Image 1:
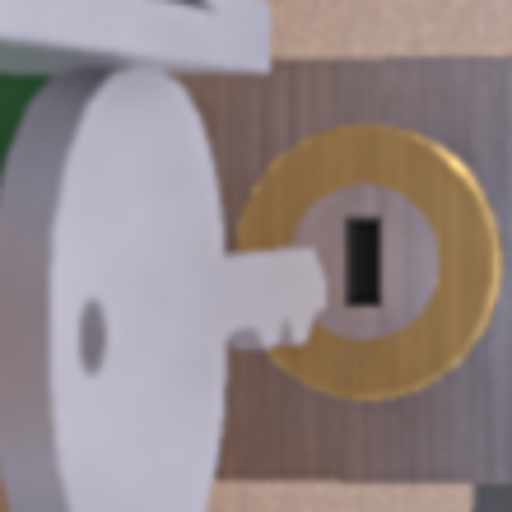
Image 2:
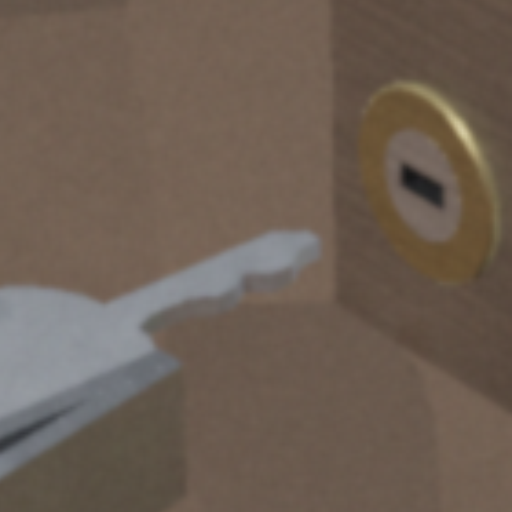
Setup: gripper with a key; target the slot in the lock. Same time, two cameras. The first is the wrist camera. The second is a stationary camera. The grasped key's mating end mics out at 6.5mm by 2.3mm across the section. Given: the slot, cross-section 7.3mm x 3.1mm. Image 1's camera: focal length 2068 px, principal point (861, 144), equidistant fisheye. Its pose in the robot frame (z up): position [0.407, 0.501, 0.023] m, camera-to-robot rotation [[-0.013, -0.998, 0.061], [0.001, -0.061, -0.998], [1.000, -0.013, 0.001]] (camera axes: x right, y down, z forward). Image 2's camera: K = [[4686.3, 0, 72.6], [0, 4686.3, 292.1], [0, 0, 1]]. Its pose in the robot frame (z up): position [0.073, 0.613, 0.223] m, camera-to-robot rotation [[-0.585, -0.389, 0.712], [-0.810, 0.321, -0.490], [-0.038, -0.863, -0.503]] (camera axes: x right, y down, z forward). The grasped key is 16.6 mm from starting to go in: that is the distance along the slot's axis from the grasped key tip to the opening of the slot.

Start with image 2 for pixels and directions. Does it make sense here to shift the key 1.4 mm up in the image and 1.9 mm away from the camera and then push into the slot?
Yes. It's already straight, so go ahead.
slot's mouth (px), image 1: (363, 261)
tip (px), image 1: (309, 293)
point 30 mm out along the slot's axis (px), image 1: (257, 259)
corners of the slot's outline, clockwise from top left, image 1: (345, 216), (381, 216), (382, 306), (345, 306)
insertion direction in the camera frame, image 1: [0.00, 0.06, 1.00]
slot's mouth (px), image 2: (422, 186)
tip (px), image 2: (313, 244)
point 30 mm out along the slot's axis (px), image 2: (196, 276)
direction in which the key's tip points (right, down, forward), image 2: [0.79, -0.34, 0.51]
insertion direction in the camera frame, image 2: [0.81, -0.32, 0.49]
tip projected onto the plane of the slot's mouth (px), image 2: (437, 194)
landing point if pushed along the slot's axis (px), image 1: (363, 291)

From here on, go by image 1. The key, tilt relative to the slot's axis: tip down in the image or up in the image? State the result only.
up

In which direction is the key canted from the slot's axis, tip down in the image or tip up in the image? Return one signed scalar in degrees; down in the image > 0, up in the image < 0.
-2
